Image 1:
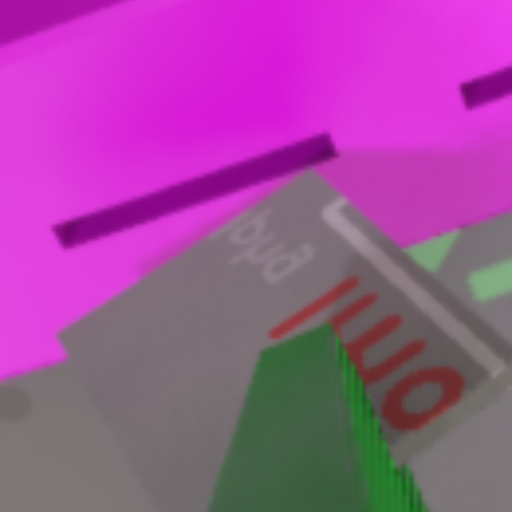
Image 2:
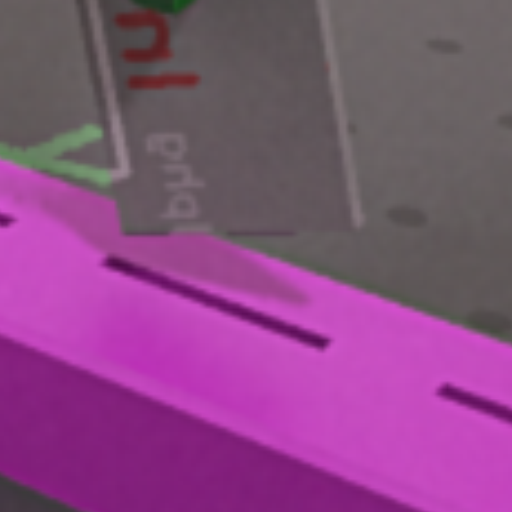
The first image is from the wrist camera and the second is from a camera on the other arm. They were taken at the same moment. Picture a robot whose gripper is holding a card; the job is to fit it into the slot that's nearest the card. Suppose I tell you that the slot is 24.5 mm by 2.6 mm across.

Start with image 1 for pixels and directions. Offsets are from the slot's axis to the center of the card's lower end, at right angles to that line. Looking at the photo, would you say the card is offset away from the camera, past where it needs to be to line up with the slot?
Yes

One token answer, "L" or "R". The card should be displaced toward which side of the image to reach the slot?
R

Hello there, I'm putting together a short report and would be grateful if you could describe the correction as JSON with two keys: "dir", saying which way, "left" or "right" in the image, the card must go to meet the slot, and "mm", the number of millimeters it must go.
{"dir": "right", "mm": 0.7}

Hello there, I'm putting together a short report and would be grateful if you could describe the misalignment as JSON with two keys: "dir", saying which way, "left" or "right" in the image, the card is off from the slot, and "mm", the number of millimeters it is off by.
{"dir": "left", "mm": 0.7}

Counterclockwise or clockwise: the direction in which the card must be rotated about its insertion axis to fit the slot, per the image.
clockwise

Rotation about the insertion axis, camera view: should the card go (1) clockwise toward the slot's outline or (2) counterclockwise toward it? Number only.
1

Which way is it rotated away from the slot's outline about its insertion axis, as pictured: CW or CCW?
CCW

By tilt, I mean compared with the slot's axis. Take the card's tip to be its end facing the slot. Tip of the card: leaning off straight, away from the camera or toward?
Away

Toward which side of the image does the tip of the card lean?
Left

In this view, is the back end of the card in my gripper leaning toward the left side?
No

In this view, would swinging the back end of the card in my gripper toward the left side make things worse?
No
